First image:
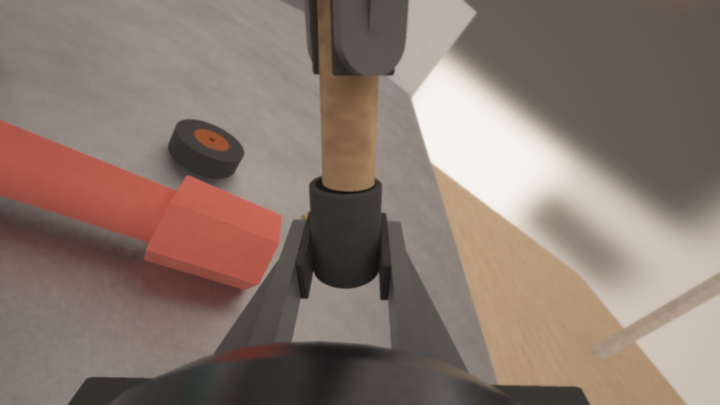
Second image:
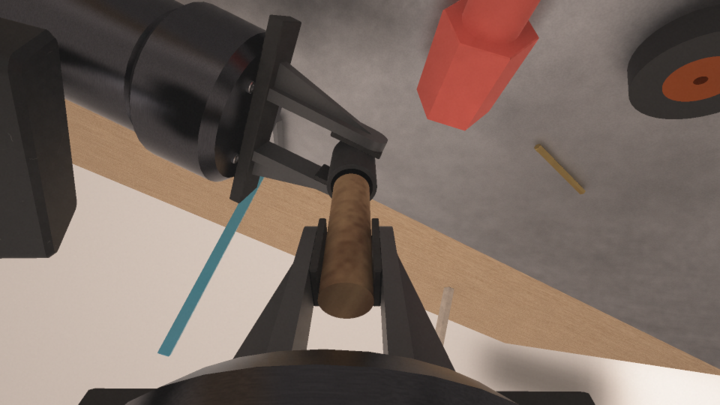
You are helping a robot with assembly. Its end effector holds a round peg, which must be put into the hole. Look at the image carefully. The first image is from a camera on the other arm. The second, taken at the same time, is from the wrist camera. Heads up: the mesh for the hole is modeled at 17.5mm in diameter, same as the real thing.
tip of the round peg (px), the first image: [348, 182]
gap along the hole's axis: 0.2 mm
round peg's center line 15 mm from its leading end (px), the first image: [348, 128]
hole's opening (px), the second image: [351, 187]
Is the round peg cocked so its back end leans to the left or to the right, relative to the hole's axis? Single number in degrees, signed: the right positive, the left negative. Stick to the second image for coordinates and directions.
0
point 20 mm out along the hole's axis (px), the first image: [345, 110]
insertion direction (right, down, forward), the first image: [-0.01, 0.92, 0.39]
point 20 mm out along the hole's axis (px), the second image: [350, 216]
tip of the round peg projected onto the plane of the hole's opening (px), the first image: [348, 182]
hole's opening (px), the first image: [345, 183]
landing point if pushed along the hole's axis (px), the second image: [351, 189]
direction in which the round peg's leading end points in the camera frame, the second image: [0.00, -0.57, 0.82]
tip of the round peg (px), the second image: [351, 189]
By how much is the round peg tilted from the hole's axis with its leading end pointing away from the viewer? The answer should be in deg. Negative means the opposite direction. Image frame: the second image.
-1
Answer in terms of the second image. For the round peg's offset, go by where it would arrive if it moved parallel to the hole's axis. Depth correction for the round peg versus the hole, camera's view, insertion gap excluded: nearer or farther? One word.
nearer
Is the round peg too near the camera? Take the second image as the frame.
No
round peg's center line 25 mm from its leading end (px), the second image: [349, 227]
